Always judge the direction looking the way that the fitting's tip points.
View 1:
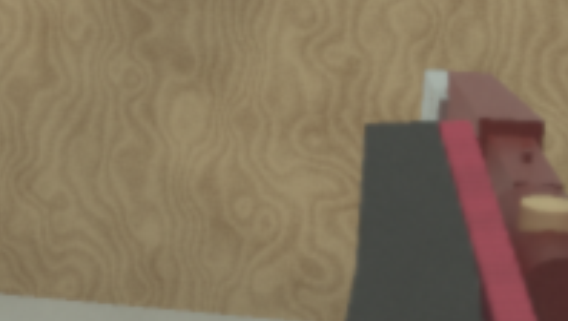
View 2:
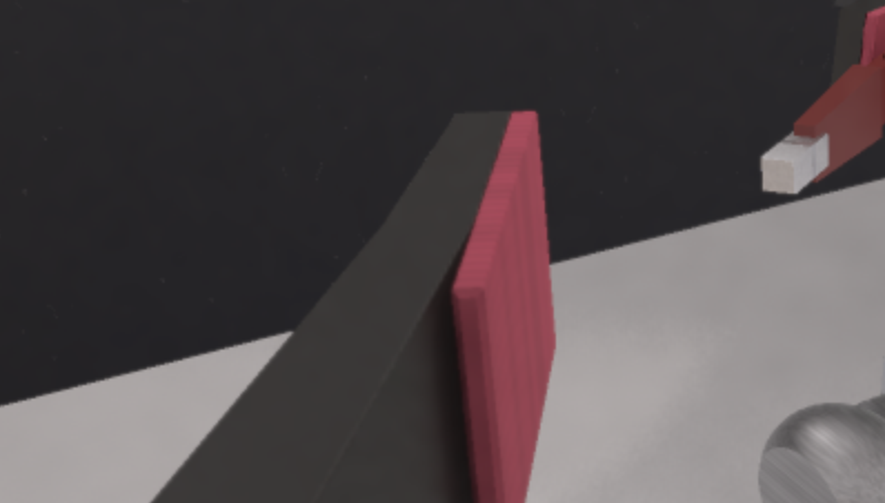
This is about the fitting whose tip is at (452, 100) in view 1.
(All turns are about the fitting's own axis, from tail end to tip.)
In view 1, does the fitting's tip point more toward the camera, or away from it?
away
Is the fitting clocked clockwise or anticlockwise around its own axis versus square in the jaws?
clockwise
